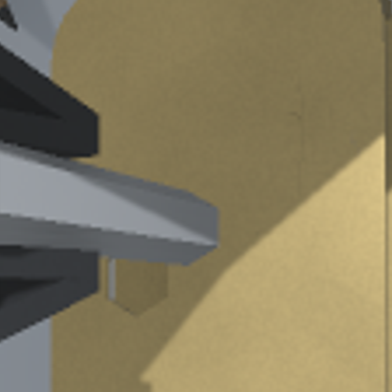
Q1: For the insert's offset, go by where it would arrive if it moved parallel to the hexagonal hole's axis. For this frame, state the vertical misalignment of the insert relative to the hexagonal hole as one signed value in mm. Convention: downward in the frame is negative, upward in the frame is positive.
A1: +8.4 mm
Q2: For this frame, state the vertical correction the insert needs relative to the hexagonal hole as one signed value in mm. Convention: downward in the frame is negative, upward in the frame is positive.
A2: -8.4 mm
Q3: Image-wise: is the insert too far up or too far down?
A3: Too far up
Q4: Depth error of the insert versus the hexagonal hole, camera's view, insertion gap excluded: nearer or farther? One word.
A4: nearer
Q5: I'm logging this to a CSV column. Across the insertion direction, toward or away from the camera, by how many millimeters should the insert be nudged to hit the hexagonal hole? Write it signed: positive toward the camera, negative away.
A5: -11.7
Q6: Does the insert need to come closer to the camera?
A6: No.
